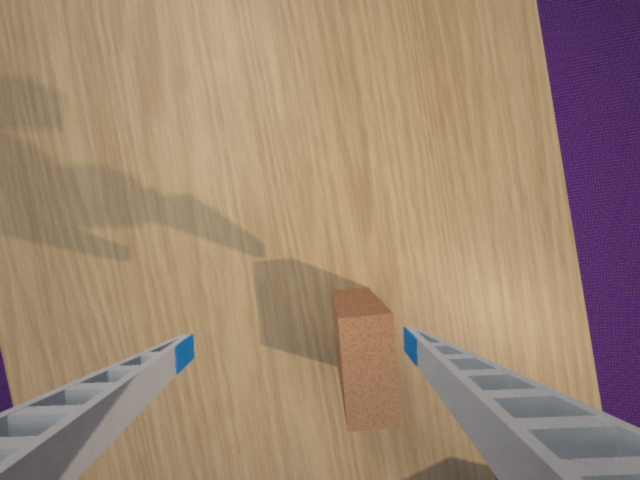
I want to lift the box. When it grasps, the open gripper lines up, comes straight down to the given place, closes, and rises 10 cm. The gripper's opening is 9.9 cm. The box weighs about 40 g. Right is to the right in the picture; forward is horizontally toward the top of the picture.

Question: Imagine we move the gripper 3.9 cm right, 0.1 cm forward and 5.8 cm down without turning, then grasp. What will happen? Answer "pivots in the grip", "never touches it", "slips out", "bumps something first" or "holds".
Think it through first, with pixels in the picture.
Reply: Open fingertips: (290, 307) and (430, 302)
Their height above the table: 4.1 cm
Way in: clear.
The fingers overlap it by 3.1 cm from their tips.
Width at the pads: 3.2 cm
Once gripped, the pads press on it head-on.
Weight: about 40 g
Center of mass: (359, 345), 3.2 cm horizontally from the middle of where it's gripped
The pads can hold that.
Answer: holds

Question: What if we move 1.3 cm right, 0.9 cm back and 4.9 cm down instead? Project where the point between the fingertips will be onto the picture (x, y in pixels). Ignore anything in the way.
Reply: (323, 324)
